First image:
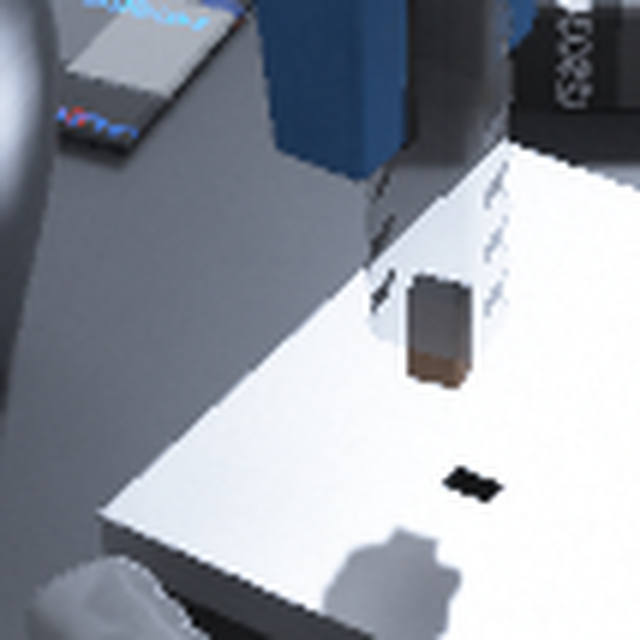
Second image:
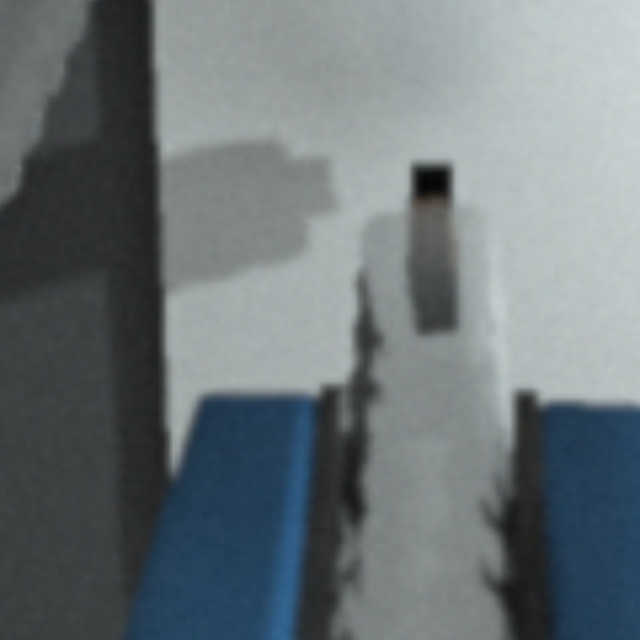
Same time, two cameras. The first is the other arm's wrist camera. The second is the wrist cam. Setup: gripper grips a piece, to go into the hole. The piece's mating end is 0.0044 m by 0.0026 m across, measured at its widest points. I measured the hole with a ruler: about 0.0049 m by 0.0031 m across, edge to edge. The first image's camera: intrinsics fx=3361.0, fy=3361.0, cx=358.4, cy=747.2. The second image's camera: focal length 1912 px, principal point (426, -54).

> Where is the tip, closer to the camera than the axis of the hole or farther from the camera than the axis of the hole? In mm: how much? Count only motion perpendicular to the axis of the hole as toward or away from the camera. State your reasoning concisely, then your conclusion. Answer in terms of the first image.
The first image: tip at (439, 376), hole at (473, 485)
The second image: tip at (434, 226), hole at (431, 193)
Let g be the gap along the axis, d the offset away from the first image's camera, and s the offset to the right in the first image
s ≈ -2.6 mm
In the first image it looks 8.6 mm out along the axis: 0.75 g + 0.66 d = 8.6
In the second image it looks 2.1 mm out along the axis: 0.51 g - 0.47 d + 0.72 s = 2.1
Solving: g = 9.7 mm, d = 2.0 mm
So: 2.0 mm farther

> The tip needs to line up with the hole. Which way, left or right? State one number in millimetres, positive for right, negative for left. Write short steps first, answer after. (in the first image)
Tip at (439, 376), hole at (473, 485)
Gap along the axis ≈ 9.7 mm
Pushed straight in, it lands at (441, 469)
Its miss has a component of 32.0 px left
Scale that way ≈ 12.31 px/mm
Offset = 32.0 / 12.31 = 2.6 mm
So: 2.6

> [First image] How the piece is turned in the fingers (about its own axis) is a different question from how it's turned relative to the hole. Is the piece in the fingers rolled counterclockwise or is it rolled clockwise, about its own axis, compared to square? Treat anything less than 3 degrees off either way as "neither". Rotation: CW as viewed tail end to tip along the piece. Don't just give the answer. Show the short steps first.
Across its tip, its midline runs from (414, 369) to (465, 383)
Square in the fingers, that would run from (416, 367) to (463, 386)
So it's rolled about 10° counterclockwise
So: Counterclockwise

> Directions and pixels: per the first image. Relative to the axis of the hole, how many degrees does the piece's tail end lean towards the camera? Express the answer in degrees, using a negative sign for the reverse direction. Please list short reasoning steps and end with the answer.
Tip at (439, 376)
30 mm back along its center line: (435, 58)
If it were straight, that would be at (435, 56)
The difference has a component of 1.8 px closer to the camera
At about 7.78 px/mm, that's 1.8 / 7.78 = 0.2 mm
Its tail end leans asin(0.2 / 30) = 0° that way
So: 0
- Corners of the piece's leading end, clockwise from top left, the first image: (421, 360), (471, 373), (458, 393), (407, 379)
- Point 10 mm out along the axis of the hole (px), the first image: (472, 389)
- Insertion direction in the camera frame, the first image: [0.03, 0.70, 0.71]
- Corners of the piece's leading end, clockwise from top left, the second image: (409, 199), (450, 195), (459, 252), (419, 257)
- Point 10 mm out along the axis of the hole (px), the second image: (429, 272)
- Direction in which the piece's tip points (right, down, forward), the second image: [0.02, -0.40, 0.92]
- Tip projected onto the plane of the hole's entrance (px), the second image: (436, 152)

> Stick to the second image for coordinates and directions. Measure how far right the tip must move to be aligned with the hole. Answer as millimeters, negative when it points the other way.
-0.3
